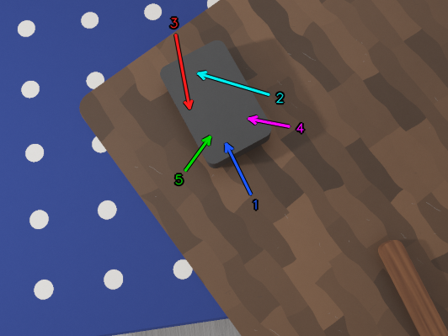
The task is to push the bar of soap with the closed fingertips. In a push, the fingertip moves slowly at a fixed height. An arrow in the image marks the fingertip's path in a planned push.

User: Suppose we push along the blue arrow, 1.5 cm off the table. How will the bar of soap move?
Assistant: It slides along with almost no turn.
